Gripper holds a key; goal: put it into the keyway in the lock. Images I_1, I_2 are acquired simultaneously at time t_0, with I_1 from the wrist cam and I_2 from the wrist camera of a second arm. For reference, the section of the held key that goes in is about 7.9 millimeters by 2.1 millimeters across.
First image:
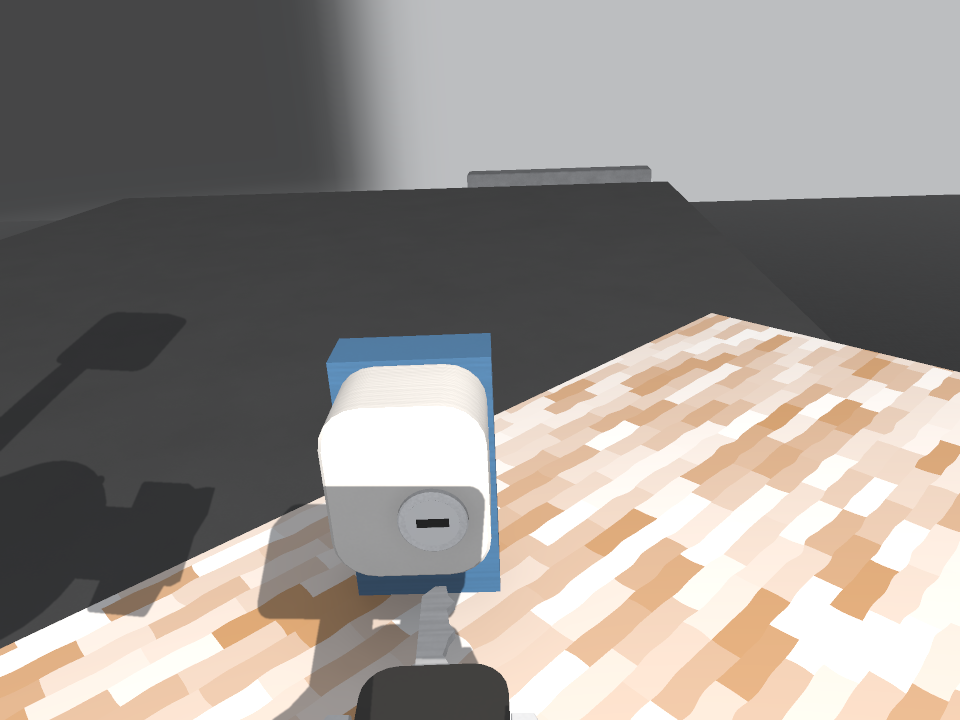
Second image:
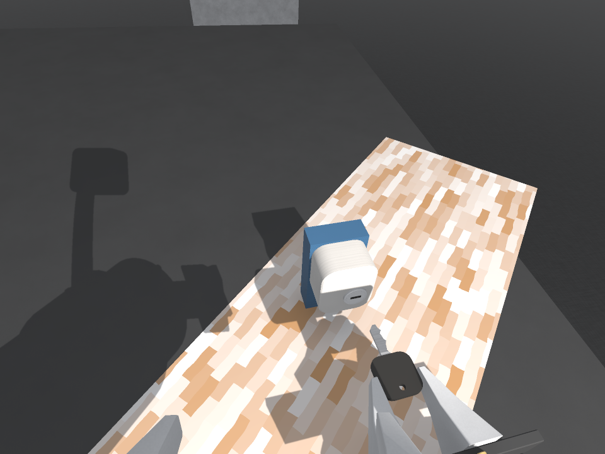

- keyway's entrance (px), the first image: (432, 523)
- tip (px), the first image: (441, 589)
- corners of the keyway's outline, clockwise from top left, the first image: (415, 519), (448, 518), (449, 527), (416, 528)
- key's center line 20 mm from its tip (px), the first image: (436, 660)
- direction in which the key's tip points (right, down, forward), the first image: [-0.01, -0.39, 0.92]
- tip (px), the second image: (373, 325)
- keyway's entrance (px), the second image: (355, 297)
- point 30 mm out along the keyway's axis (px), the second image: (370, 332)
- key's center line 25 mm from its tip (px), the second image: (388, 358)
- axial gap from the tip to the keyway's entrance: 25.2 mm
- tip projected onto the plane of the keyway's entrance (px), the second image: (360, 296)
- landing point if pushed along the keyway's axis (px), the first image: (446, 521)
